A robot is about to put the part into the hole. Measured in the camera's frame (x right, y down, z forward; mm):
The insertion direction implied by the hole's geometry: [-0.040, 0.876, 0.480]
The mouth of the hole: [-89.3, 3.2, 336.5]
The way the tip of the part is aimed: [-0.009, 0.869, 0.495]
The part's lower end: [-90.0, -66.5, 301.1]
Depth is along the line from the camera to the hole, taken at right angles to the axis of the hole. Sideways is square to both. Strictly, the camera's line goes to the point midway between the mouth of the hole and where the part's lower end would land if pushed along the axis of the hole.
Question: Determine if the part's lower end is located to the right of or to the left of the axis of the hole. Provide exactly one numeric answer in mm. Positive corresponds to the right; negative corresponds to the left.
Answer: -3

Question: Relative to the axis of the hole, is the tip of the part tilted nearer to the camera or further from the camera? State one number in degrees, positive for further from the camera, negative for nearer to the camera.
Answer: 0

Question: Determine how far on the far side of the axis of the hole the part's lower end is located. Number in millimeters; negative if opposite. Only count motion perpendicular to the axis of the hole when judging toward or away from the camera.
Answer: 3
